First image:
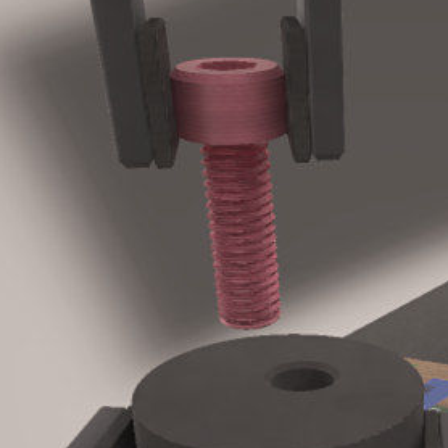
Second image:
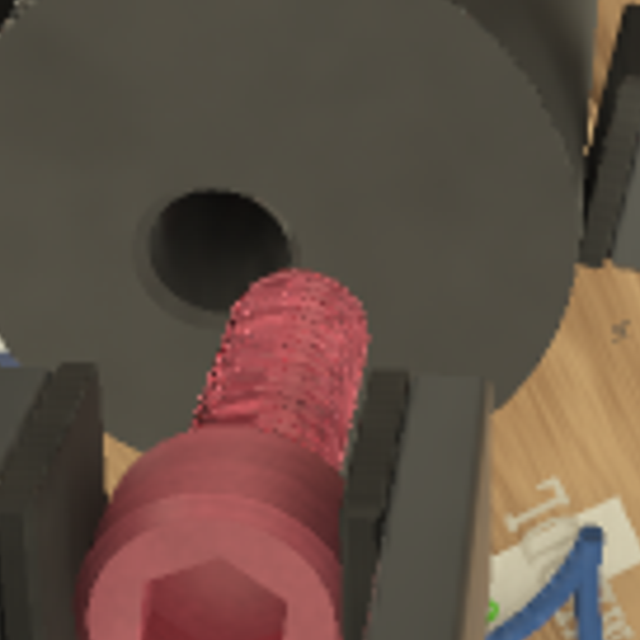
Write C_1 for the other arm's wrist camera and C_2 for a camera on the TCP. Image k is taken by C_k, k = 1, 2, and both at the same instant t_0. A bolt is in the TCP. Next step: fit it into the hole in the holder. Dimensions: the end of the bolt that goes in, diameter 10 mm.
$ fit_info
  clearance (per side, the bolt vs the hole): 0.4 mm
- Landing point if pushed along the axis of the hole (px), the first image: [254, 380]
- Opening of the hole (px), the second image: [217, 258]
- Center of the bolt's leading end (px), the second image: [300, 331]
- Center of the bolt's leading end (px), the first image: [250, 316]
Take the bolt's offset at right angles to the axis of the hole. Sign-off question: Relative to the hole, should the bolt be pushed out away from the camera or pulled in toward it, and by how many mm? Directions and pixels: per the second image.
Out away from the camera, 3 mm
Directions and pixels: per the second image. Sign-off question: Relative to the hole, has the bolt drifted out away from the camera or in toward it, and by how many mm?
In toward the camera, 3 mm
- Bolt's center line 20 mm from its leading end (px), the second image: [259, 467]
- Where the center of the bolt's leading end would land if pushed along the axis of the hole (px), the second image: [322, 251]
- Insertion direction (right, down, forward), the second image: [0.03, -0.48, 0.88]
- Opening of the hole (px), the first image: [302, 375]
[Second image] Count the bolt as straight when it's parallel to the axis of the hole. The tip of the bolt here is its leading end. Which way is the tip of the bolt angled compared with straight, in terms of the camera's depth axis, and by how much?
Away from the camera, 7°
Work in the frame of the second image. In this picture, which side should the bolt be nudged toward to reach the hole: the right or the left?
It should be nudged toward the left.
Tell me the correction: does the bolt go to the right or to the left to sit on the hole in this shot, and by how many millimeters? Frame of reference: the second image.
To the left, 7 millimeters
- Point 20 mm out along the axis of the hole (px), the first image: [298, 260]
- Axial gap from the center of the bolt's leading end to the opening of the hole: 11 mm
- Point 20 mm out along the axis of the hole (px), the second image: [163, 408]
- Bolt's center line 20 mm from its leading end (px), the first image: [239, 195]
